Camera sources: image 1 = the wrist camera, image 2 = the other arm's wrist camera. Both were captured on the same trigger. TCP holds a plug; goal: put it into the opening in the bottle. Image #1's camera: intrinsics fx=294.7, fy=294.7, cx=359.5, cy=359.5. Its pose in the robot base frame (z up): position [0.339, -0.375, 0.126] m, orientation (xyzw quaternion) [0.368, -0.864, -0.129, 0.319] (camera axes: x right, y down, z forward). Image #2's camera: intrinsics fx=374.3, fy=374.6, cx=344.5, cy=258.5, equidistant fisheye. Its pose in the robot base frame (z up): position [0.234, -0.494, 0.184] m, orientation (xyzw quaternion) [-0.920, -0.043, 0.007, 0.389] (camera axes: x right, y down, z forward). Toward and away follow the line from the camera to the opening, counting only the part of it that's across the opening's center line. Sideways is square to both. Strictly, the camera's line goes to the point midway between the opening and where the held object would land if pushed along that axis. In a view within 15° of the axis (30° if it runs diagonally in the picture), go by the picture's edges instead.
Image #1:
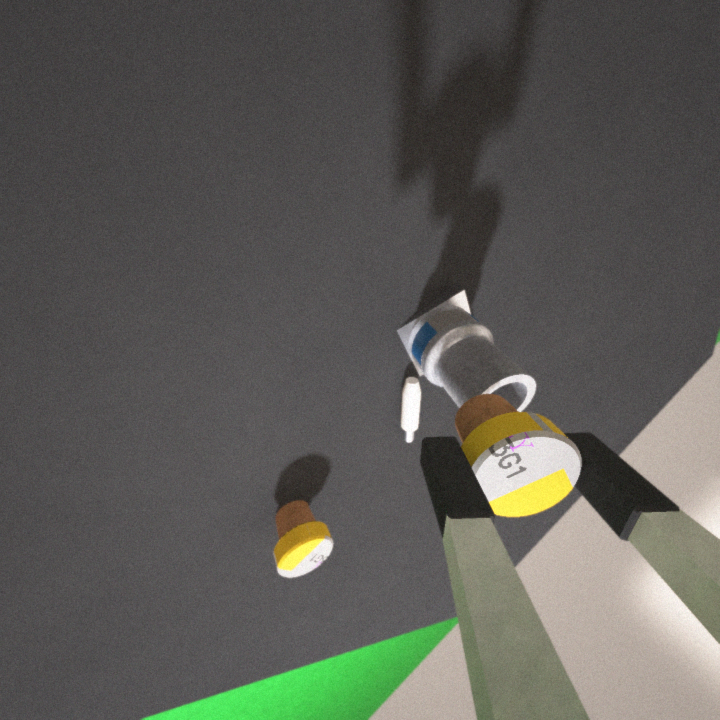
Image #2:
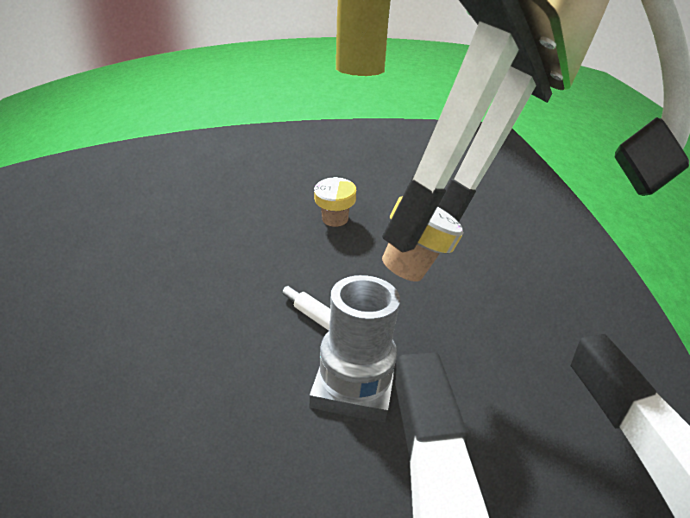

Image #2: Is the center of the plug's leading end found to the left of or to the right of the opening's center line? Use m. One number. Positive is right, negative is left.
0.0124
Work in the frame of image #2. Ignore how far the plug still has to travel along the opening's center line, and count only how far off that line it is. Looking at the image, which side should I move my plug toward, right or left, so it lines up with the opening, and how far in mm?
Left, 12.4 mm
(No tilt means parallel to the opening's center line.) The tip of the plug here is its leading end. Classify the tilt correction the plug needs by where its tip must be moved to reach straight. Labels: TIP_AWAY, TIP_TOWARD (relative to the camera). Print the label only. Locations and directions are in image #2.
TIP_AWAY
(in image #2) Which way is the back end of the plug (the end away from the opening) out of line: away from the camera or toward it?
Away from the camera
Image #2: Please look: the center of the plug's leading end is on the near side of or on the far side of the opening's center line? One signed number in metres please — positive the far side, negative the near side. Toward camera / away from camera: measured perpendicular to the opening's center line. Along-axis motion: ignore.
0.0107
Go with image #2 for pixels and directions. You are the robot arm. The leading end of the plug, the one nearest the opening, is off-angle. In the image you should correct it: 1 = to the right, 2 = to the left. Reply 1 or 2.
1
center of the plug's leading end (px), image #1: (483, 418)
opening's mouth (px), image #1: (502, 403)
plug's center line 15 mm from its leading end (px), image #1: (506, 450)
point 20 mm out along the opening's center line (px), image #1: (545, 448)
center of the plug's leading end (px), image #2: (402, 267)
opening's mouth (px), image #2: (365, 295)
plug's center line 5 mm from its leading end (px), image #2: (408, 256)
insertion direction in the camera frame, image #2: [-0.06, 0.85, 0.53]
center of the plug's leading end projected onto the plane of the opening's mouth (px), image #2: (399, 284)
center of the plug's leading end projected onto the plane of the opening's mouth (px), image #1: (468, 400)
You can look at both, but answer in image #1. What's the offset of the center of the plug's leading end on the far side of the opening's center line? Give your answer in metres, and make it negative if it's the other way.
-0.0144
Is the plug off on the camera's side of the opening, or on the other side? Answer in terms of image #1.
the camera's side
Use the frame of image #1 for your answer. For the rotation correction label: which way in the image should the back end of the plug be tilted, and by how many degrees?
Right, 2.2°
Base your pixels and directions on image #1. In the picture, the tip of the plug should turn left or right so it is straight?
left
